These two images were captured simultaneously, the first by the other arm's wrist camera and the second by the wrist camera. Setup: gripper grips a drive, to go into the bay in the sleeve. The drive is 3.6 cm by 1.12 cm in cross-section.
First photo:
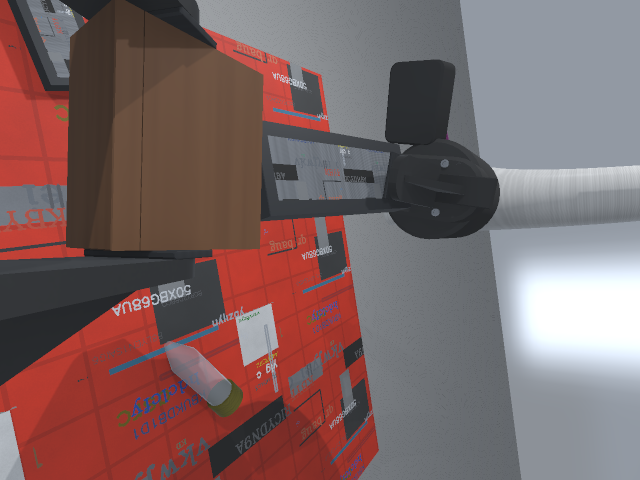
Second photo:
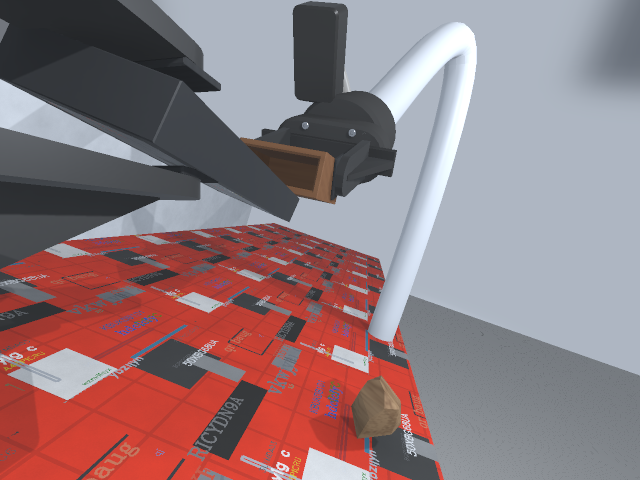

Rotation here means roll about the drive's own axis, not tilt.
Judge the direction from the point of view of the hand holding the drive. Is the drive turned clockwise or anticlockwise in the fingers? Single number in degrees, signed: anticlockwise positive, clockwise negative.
-21
